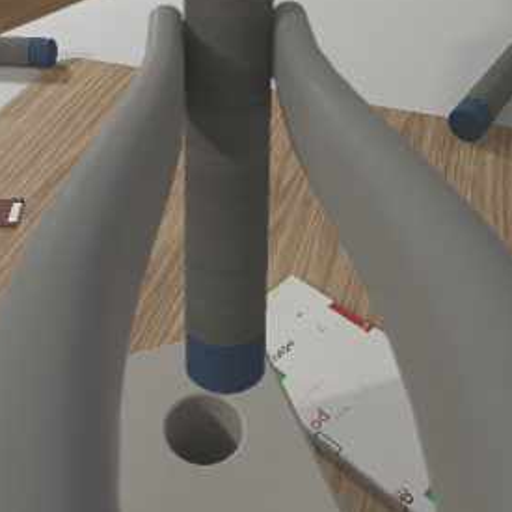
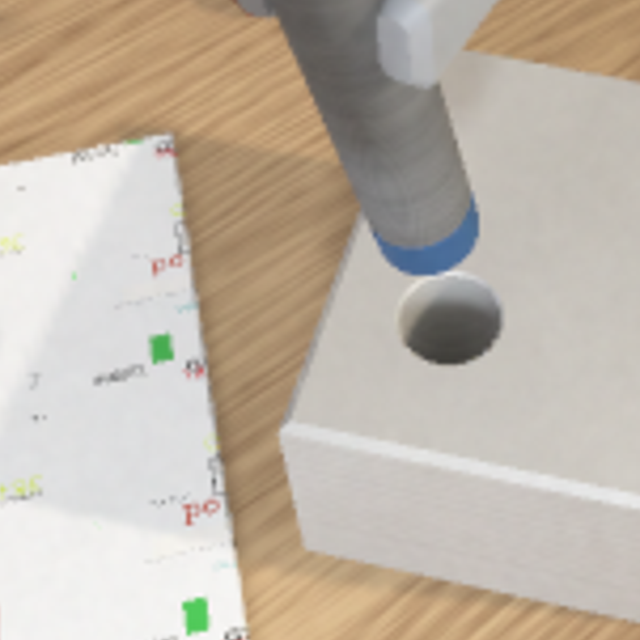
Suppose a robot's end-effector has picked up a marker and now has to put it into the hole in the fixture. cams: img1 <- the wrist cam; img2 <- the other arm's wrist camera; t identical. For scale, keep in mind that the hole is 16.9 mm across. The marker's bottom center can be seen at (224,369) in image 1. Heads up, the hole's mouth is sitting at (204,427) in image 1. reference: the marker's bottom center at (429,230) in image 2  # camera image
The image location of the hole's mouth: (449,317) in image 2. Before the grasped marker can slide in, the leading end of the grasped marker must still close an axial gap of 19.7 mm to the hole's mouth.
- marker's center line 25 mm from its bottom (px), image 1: (226,259)
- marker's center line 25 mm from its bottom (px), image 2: (401,157)
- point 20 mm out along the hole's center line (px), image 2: (446,251)
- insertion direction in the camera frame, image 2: [-0.05, 0.64, 0.76]
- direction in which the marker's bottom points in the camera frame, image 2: [0.06, 0.52, 0.85]
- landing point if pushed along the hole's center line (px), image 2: (432,296)
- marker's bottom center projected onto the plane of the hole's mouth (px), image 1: (225,435)

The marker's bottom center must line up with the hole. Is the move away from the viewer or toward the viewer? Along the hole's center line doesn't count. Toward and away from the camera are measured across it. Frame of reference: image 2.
toward

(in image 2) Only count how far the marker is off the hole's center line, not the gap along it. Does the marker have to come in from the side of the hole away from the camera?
Yes

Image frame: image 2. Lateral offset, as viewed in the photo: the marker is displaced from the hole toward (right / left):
Left

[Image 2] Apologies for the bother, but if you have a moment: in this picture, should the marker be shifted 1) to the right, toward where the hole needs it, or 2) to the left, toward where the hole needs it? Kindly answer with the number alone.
1

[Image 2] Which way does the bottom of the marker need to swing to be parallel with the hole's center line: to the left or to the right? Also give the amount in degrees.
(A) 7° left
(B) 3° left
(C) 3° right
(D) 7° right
A

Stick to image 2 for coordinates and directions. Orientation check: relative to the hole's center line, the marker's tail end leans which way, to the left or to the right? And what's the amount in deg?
7° left

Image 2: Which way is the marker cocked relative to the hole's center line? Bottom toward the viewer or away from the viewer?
away

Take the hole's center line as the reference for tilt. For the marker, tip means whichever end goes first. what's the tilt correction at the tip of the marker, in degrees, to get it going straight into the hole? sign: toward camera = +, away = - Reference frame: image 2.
+8°

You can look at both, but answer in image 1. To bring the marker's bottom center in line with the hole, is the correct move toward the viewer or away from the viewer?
away

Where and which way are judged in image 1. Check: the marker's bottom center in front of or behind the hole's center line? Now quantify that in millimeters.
2 mm in front

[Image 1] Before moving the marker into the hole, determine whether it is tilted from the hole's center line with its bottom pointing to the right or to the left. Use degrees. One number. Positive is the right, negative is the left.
-1

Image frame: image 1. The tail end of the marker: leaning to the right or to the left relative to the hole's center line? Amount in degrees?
1° right
